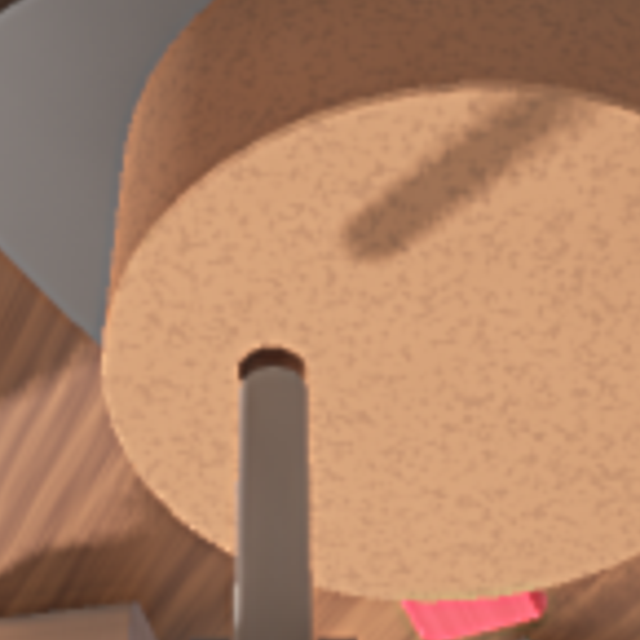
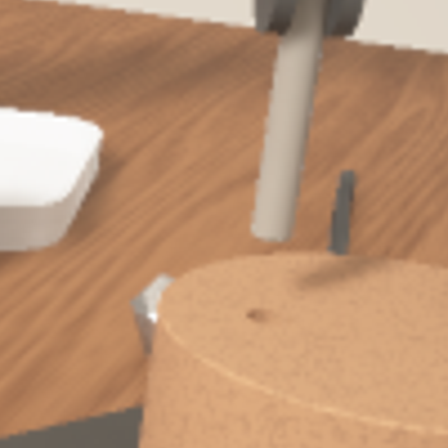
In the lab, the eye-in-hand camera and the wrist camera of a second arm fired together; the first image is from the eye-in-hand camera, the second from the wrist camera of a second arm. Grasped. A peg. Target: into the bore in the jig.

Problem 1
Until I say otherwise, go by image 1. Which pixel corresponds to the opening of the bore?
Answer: (272, 371)

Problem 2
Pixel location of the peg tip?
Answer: (273, 389)

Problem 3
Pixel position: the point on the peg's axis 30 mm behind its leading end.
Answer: (273, 628)

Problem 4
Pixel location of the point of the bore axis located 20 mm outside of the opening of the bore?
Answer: (272, 509)

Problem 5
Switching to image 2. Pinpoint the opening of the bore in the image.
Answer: (270, 317)

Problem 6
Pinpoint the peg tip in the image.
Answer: (271, 236)

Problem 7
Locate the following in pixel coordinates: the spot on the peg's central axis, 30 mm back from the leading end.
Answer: (298, 61)

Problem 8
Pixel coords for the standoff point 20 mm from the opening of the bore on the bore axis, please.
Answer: (288, 203)

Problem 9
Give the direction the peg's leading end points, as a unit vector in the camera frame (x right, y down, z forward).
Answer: [-0.05, 0.93, 0.36]

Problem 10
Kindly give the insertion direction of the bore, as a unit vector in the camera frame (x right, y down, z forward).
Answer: [-0.05, 0.93, 0.36]

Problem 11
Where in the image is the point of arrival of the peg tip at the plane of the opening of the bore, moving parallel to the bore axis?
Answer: (261, 299)

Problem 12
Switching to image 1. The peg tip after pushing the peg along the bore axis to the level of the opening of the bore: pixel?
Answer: (273, 312)

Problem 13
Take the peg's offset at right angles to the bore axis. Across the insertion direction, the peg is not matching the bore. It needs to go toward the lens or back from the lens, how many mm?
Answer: Back from the lens, 8.8 mm.

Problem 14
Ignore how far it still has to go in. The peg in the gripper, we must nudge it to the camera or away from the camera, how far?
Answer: Away from the camera, 8.8 mm.

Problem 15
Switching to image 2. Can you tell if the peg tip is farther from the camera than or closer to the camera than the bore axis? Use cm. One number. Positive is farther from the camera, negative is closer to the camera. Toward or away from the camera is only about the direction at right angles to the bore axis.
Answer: 0.86

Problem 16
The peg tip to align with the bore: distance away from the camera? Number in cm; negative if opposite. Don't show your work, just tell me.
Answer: -0.86
